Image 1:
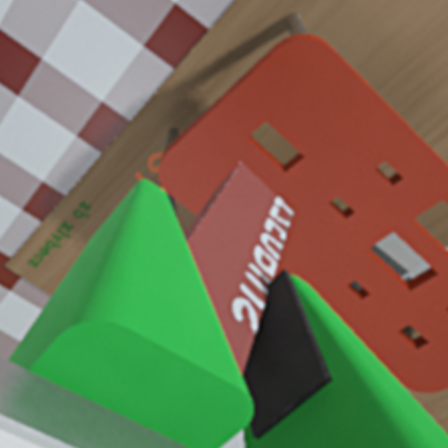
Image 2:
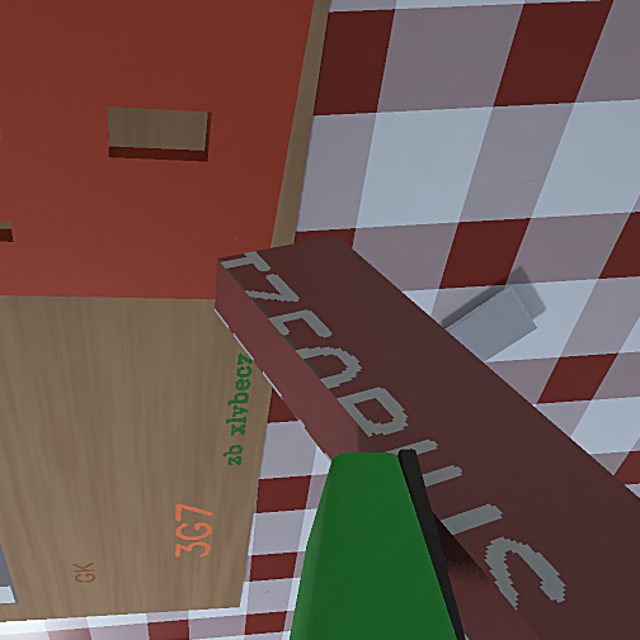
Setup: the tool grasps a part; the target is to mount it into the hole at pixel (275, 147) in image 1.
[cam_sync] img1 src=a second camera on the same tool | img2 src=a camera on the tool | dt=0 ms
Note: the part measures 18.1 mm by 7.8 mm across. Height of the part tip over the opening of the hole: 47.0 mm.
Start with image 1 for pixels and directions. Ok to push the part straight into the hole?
Not yet. Swing the part's tail end 10.4° right and 13.4° away from the camera, pivoting on its tip. Roll it 3.6° clockwise, as seen from its tail end. Shift the part 7.0 mm right and 11.3 mm away from the camera. Then guide it straight in.
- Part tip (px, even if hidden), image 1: (257, 195)
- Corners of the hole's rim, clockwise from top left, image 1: (246, 138), (266, 121), (304, 157), (285, 172)
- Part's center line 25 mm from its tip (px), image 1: (238, 232)
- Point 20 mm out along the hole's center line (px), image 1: (280, 177)
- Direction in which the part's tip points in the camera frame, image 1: [0.34, -0.33, 0.88]
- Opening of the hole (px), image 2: (159, 135)
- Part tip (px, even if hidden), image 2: (272, 270)
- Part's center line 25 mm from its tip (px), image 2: (370, 374)
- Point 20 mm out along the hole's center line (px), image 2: (166, 179)
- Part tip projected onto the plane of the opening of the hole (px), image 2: (229, 144)
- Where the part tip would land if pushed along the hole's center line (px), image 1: (250, 120)
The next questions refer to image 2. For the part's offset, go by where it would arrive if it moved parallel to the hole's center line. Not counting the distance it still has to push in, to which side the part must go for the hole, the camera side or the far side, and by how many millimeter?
To the camera side, 5.5 mm.
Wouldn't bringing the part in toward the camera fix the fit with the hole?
Yes
